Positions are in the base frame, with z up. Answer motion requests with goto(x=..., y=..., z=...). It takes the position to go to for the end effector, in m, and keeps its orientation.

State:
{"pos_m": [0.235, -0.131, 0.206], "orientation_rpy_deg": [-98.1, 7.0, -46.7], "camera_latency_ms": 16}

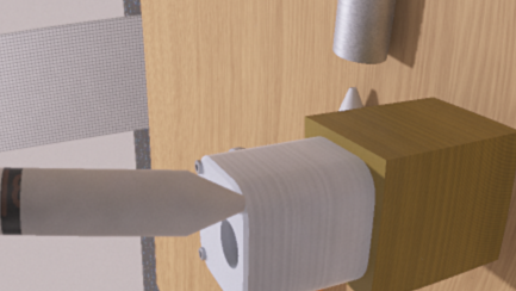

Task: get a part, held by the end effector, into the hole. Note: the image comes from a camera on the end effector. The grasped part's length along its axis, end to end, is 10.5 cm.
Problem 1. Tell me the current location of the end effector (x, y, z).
[0.235, -0.131, 0.206]
